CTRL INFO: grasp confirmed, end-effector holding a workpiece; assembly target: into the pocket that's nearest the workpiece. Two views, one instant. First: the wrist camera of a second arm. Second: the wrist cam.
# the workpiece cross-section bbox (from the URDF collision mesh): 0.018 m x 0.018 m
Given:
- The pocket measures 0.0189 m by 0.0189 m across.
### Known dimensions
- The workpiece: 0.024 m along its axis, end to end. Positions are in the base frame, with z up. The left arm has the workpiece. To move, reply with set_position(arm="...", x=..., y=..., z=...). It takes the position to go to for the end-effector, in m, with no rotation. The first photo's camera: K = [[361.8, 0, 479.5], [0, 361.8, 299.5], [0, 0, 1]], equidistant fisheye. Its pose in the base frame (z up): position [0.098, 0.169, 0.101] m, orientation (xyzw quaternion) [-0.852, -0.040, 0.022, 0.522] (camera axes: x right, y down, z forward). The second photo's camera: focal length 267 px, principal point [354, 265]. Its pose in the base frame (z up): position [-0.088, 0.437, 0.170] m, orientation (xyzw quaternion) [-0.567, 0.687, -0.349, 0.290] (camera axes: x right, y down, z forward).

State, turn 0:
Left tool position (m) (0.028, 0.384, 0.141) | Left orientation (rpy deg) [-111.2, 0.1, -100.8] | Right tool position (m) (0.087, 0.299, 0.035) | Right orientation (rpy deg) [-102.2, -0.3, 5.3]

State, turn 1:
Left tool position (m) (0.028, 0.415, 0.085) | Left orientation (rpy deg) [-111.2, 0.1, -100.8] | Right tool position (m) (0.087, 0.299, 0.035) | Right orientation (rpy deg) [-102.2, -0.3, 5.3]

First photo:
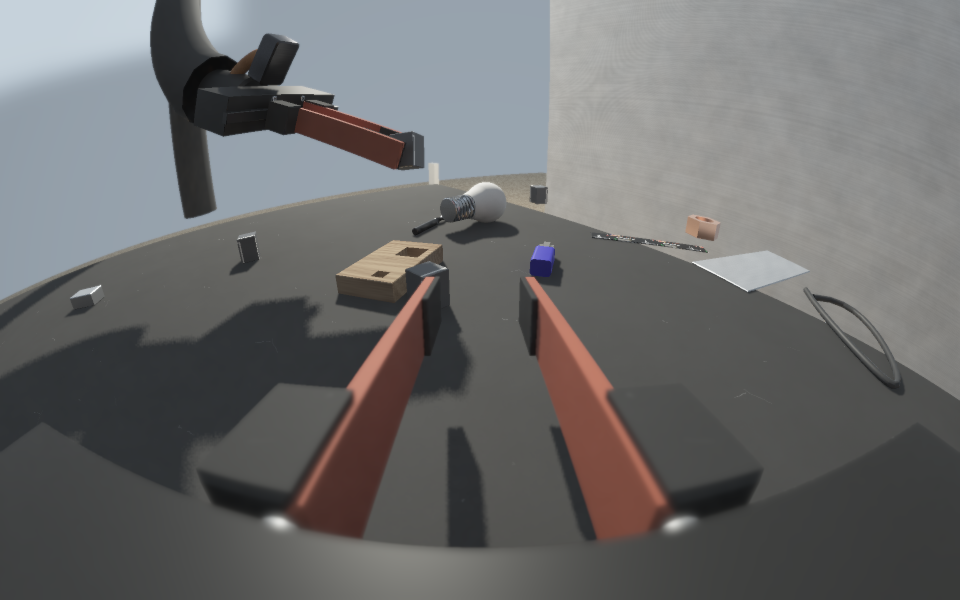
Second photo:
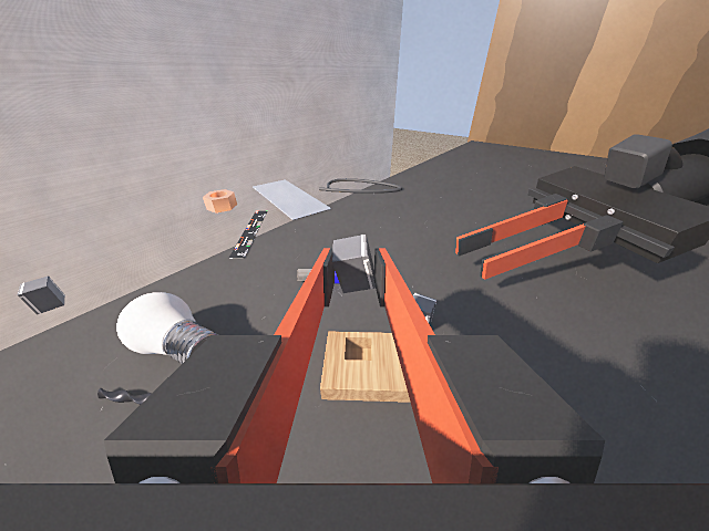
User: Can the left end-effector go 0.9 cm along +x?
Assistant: set_position(arm="left", x=0.037, y=0.415, z=0.085)
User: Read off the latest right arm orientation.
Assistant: [-102.2, -0.3, 5.3]
